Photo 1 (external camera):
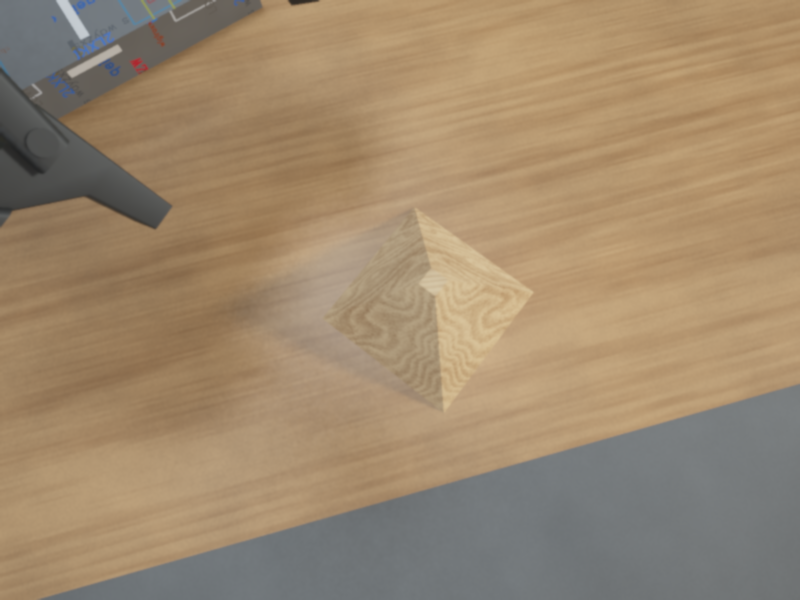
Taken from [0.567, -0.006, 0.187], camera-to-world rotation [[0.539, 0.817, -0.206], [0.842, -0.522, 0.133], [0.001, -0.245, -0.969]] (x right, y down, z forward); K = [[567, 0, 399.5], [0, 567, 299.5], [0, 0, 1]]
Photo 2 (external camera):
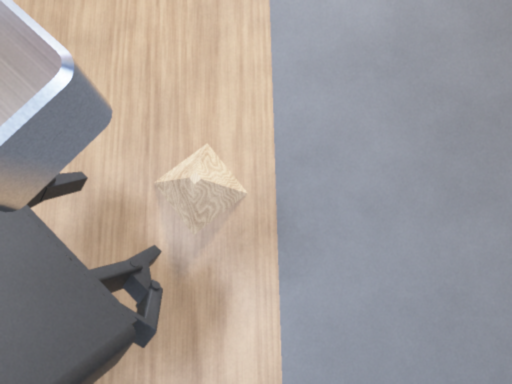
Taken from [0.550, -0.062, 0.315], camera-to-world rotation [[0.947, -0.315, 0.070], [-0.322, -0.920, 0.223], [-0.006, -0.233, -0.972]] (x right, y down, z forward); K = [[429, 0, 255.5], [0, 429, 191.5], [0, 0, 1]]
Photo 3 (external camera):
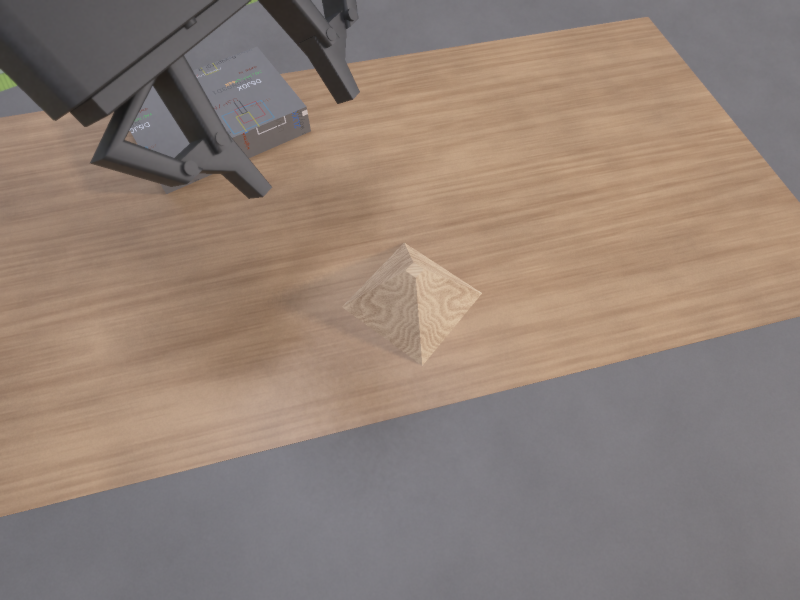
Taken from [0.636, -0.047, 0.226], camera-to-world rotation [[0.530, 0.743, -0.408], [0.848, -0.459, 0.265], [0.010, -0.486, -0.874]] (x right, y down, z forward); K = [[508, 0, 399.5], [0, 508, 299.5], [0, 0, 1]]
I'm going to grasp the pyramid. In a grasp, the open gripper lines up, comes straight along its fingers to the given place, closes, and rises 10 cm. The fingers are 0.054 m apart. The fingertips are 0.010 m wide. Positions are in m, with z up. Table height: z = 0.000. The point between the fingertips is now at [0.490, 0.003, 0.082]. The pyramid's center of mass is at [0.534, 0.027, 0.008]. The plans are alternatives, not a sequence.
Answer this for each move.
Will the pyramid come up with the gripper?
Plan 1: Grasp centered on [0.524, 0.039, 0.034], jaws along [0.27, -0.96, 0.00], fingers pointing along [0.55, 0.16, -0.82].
No
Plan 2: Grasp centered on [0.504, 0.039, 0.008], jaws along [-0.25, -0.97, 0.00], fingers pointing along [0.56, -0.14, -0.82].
No
